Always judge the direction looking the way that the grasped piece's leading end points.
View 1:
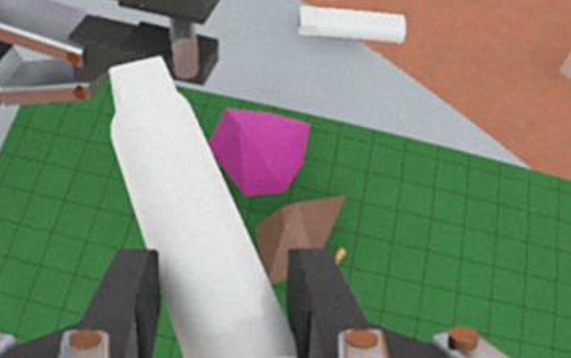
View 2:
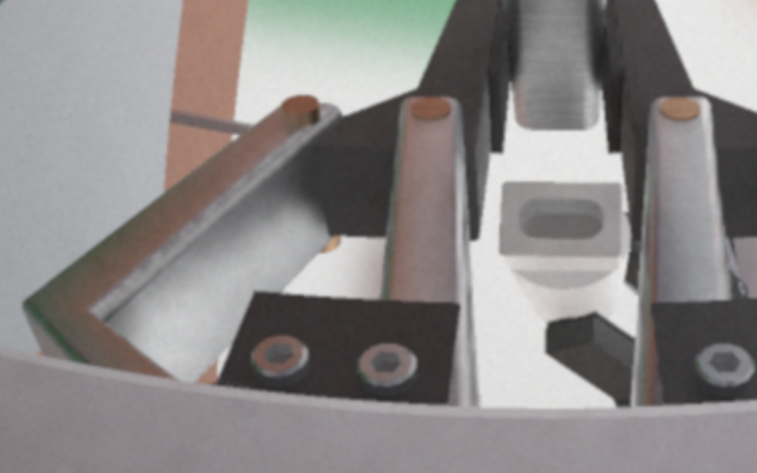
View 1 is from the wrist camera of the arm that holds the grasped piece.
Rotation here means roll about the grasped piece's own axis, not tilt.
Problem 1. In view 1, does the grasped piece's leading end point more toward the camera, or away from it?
away
